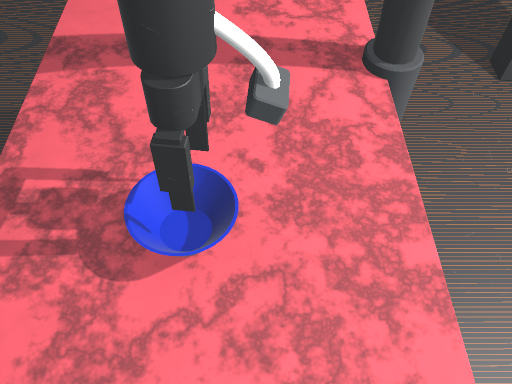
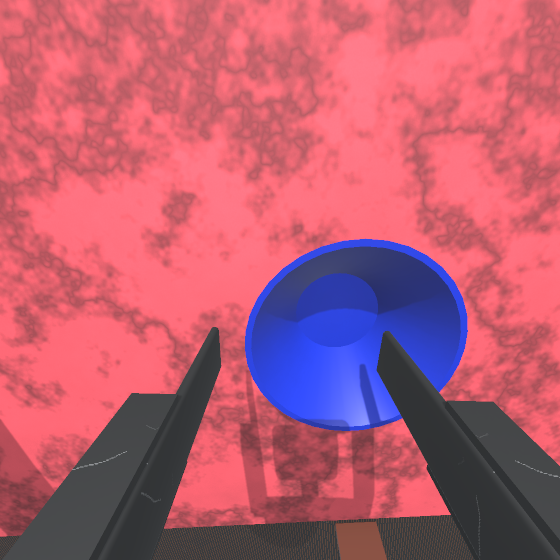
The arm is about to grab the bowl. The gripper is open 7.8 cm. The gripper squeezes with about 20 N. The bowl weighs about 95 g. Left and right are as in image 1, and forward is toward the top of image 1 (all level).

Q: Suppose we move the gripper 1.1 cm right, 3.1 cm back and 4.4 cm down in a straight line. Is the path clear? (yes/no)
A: no
